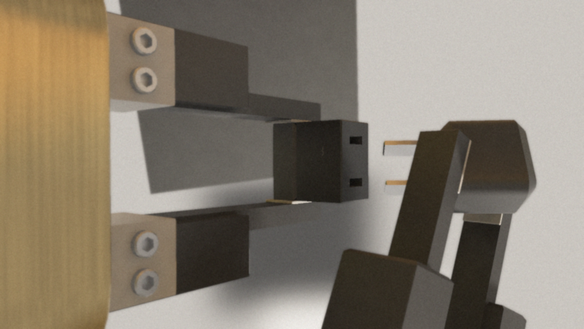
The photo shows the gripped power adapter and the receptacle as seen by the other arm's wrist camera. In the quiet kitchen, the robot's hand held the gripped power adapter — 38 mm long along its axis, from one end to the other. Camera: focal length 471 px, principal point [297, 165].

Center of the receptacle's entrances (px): [356, 161]
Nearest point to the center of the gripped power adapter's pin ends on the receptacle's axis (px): [386, 161]
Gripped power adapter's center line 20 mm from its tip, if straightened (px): [454, 168]

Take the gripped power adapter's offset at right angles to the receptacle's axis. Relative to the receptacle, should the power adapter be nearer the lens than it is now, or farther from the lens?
Farther
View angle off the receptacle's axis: 60°

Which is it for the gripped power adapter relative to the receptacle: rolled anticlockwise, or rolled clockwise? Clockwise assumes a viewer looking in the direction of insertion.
Clockwise
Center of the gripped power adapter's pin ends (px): [383, 167]

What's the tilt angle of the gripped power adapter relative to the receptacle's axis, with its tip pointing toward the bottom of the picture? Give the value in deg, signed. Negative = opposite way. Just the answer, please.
1
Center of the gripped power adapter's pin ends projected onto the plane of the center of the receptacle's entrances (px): [353, 167]
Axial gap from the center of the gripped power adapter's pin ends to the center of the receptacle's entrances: 1.00 cm

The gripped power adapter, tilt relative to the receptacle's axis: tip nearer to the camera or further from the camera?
Nearer
